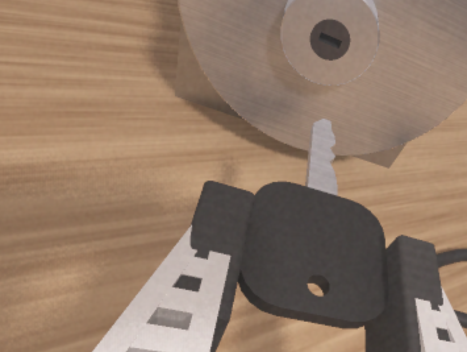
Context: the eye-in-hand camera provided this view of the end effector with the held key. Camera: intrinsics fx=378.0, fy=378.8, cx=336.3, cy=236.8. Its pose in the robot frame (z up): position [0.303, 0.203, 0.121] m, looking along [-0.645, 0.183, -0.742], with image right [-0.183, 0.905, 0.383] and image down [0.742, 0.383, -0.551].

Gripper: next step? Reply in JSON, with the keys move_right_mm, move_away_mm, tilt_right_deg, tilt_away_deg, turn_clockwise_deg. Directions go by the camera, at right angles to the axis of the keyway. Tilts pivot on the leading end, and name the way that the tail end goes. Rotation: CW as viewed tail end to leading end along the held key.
{"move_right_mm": -0.1, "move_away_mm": 0.0, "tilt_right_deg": 0, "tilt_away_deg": 0, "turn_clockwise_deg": 0}
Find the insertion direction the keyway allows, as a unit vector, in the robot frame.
[-0.98, -0.18, 0.00]
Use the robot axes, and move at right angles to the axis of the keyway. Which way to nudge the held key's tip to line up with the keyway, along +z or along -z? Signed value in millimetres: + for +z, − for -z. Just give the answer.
0.0
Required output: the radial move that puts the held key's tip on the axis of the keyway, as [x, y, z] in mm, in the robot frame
[0.0, 0.0, 0.0]
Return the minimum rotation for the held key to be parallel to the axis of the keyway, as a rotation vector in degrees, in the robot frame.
[0, 0, 0]
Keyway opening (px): (330, 40)
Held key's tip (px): (325, 123)
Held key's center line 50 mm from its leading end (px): (314, 311)
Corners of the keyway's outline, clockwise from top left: (321, 31), (342, 41), (338, 48), (318, 40)
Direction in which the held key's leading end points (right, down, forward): [0.02, -0.80, 0.60]
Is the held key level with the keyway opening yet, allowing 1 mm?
No
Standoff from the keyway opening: 41.7 mm
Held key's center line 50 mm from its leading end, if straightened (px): (314, 311)
